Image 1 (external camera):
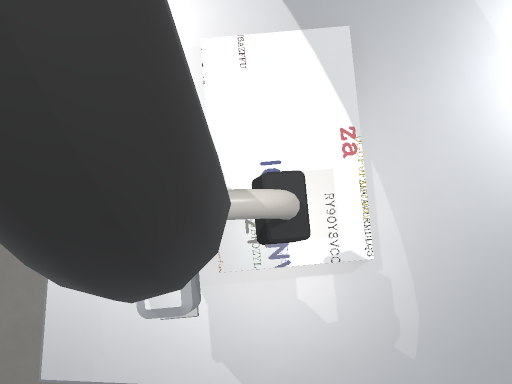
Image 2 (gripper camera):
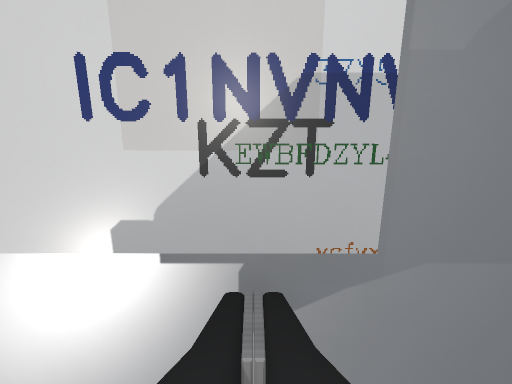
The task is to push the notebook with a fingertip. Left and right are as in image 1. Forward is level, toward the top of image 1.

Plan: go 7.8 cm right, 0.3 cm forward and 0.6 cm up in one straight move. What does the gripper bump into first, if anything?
The notebook
